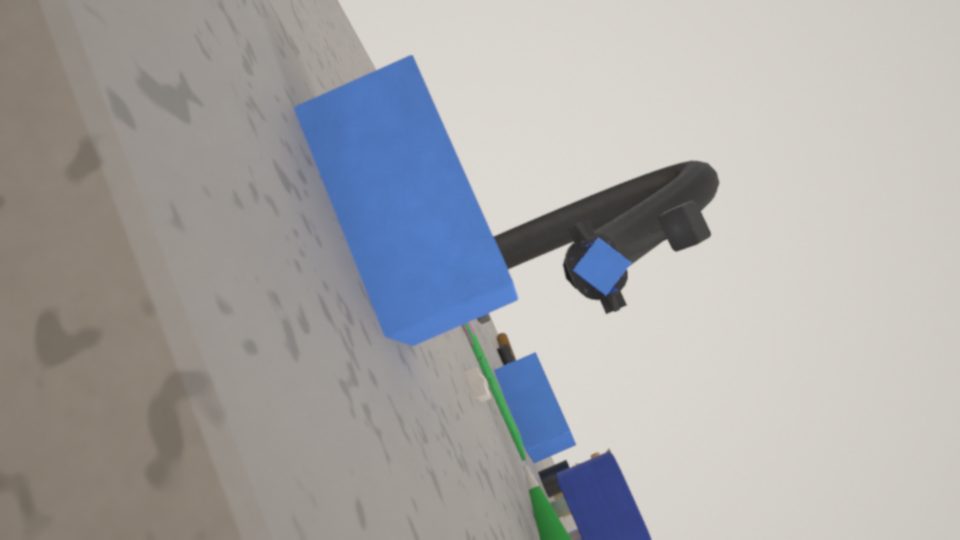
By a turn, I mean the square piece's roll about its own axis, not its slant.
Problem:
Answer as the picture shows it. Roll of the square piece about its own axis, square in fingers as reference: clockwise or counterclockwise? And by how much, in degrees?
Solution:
29 degrees counterclockwise
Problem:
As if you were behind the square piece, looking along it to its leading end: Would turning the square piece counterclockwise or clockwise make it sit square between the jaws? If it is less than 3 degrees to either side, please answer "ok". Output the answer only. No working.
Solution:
counterclockwise
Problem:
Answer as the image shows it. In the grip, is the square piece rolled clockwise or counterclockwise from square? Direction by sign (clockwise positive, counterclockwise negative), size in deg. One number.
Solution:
-29
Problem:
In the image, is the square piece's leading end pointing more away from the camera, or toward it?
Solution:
toward
